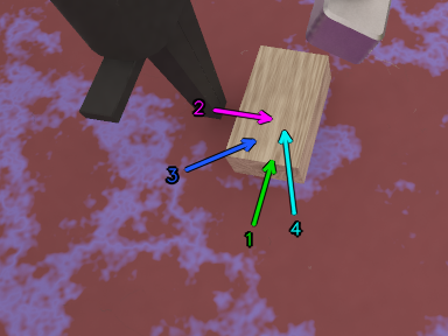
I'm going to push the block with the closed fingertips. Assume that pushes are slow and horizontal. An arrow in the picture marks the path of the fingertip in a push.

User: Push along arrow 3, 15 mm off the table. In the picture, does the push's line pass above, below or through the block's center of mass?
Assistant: Below it

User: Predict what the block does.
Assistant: It slides, and turns counterclockwise by about 15° (seen from above).
